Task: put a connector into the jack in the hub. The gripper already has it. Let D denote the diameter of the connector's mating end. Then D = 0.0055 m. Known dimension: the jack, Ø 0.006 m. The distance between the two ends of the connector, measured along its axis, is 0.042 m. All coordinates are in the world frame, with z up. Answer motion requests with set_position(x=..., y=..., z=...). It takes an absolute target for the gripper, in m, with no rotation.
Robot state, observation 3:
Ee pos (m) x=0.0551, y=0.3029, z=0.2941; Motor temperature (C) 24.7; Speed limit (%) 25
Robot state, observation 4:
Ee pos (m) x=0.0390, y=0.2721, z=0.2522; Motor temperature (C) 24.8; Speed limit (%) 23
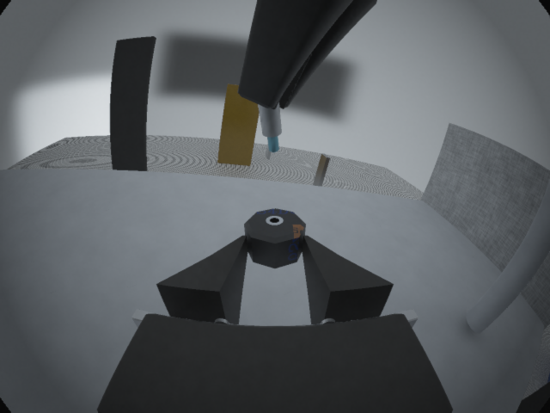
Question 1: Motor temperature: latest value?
24.8 C
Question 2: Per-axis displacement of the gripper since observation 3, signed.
x=-0.0161, y=-0.0308, z=-0.0419
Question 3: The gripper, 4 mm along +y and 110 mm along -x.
set_position(x=-0.0710, y=0.2761, z=0.2522)
